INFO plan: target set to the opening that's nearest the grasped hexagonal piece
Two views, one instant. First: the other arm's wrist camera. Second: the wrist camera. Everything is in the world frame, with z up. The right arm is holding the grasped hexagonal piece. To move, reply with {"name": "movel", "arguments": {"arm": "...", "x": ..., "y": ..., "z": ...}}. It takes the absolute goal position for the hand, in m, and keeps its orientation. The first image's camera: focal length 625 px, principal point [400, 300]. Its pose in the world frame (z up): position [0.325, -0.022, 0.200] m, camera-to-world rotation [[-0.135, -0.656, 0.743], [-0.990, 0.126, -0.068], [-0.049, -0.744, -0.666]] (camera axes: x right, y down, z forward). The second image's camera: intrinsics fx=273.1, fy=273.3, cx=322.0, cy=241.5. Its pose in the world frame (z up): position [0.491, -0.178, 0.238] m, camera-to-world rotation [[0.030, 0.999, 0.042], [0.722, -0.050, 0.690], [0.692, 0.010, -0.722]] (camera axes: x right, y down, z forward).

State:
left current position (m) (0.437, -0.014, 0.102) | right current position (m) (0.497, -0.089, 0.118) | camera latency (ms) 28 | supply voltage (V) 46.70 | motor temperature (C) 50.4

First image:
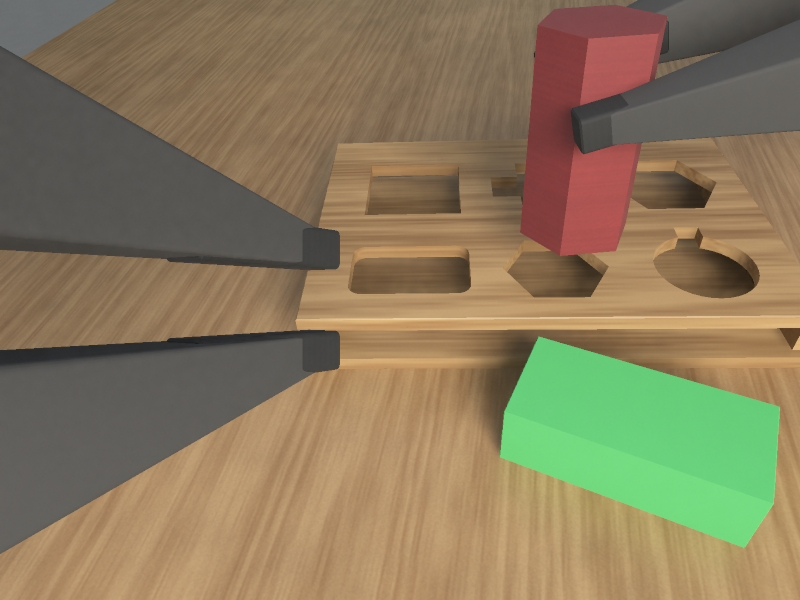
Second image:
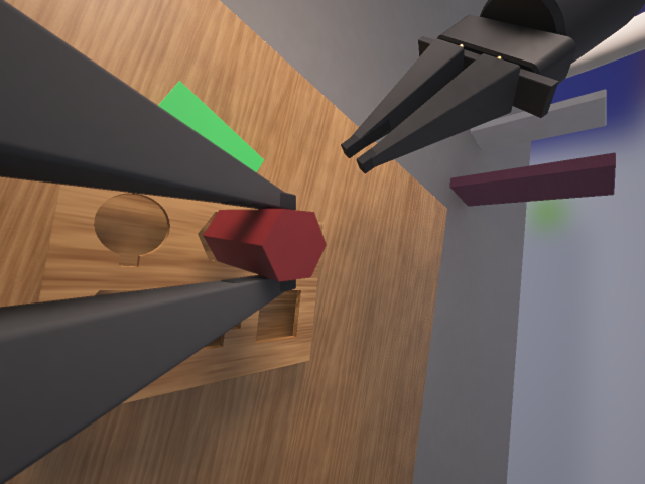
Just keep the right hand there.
{"name": "movel", "arguments": {"arm": "right", "x": 0.497, "y": -0.089, "z": 0.118}}

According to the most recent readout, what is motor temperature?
50.4 C
